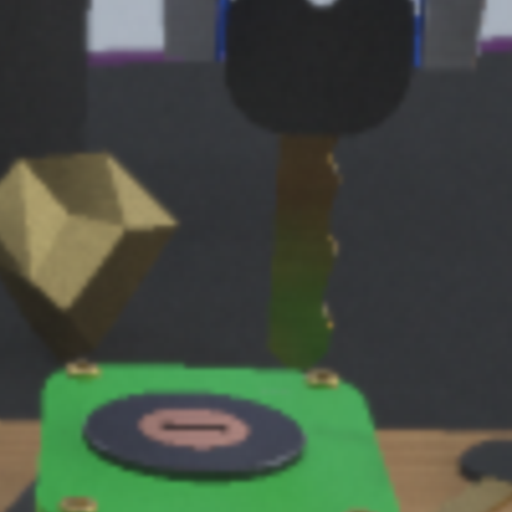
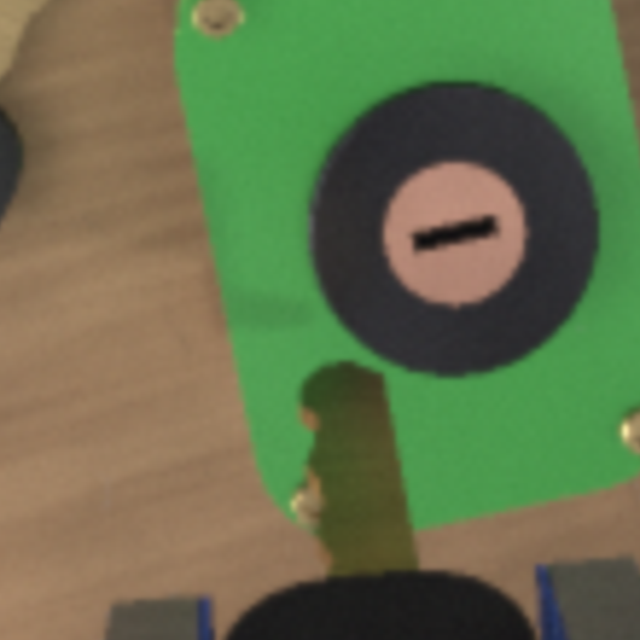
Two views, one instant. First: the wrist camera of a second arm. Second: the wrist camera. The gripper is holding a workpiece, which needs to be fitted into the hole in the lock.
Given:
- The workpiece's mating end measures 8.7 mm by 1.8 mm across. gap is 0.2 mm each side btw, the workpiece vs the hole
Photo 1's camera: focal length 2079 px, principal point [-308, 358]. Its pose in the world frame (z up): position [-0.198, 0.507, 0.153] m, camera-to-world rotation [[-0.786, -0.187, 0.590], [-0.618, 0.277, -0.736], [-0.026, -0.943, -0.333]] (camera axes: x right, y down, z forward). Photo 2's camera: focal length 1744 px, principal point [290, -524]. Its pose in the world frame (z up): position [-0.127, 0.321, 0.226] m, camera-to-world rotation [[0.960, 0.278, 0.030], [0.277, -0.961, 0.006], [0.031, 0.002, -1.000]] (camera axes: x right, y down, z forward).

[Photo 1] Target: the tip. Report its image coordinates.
[298, 368]
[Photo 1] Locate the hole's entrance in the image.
[193, 427]
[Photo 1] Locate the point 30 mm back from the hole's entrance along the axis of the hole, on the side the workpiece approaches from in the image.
[205, 221]
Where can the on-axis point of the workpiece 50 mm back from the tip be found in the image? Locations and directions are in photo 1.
[320, 15]
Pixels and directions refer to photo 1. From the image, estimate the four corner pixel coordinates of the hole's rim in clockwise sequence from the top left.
[160, 423], [226, 426], [227, 432], [160, 429]
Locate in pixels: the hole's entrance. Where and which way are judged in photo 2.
[454, 233]
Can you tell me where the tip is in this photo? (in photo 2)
[338, 371]
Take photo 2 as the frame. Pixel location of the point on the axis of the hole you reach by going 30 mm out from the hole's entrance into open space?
[497, 383]
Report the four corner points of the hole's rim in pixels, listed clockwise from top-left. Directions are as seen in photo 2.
[410, 232], [495, 213], [499, 234], [414, 253]
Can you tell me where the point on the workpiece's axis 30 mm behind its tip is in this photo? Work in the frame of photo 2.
[363, 559]
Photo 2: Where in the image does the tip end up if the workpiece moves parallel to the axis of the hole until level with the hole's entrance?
[334, 339]
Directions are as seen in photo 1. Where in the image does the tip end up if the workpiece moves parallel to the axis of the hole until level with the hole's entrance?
[295, 411]
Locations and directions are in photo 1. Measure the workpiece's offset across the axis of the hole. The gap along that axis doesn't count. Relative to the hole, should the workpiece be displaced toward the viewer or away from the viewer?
Toward the viewer
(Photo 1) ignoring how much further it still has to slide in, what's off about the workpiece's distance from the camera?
it's too far
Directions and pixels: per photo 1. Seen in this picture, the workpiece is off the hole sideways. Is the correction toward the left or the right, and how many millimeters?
Toward the left, 13.7 mm
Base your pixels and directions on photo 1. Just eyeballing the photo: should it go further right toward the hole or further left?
It should go further left.
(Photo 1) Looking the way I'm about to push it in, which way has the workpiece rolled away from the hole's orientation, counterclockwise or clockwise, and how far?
Clockwise, 7°.
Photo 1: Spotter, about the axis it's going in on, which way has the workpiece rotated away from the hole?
Clockwise
